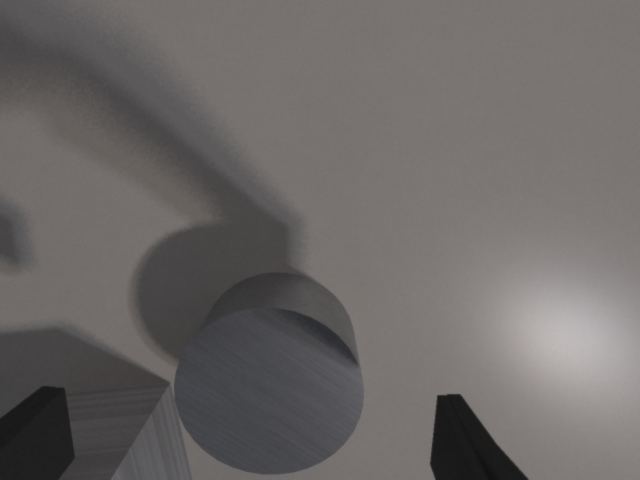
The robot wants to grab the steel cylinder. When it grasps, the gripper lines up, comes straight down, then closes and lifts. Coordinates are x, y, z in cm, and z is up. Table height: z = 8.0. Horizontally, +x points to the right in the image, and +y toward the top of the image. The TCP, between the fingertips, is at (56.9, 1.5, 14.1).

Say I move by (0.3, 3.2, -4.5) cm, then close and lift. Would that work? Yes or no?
No

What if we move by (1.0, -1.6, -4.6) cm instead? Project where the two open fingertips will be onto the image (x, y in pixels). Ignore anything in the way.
(176, 376) and (424, 381)

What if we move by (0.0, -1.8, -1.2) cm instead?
(104, 446) and (417, 452)

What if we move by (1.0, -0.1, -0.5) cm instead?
(118, 414) and (463, 421)

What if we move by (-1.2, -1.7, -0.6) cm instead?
(50, 459) and (381, 465)
